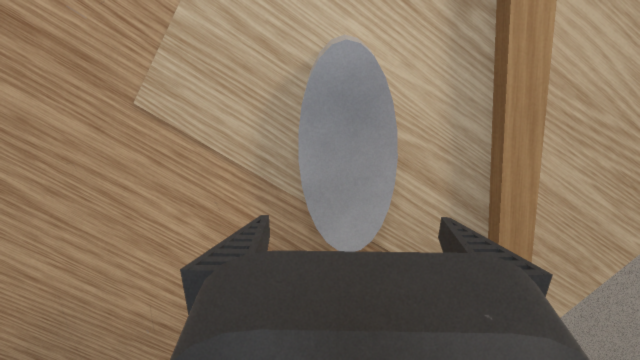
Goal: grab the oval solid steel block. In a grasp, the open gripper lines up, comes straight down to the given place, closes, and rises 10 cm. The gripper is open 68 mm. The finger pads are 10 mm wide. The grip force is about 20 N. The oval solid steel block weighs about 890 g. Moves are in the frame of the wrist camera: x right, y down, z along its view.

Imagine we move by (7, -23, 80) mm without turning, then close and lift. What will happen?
It's held firmly, and lifts cleanly.

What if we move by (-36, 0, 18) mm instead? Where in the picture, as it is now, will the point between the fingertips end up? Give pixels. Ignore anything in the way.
(270, 221)

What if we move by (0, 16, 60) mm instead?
(344, 242)

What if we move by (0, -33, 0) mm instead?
(354, 143)

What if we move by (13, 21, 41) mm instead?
(372, 257)

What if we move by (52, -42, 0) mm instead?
(485, 122)

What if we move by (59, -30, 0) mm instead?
(500, 151)

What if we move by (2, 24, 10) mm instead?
(356, 280)
